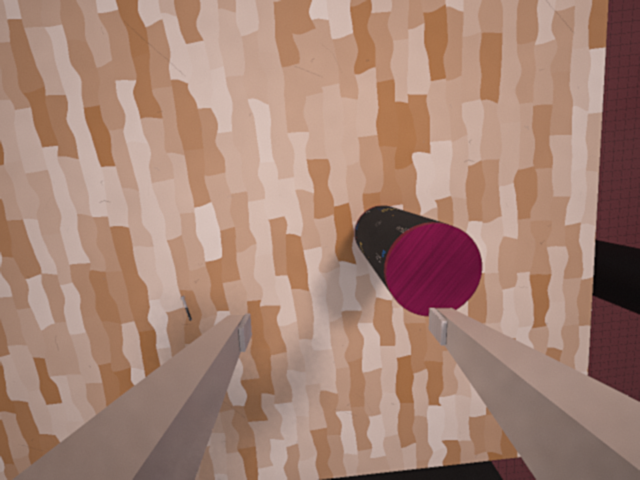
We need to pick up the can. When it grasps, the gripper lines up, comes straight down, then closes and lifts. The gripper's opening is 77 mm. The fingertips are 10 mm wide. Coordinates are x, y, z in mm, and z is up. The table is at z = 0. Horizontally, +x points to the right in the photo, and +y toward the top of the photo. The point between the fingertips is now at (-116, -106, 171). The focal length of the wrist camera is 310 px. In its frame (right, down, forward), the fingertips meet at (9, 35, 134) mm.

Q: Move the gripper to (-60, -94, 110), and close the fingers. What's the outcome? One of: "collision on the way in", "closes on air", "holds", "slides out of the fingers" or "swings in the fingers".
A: holds
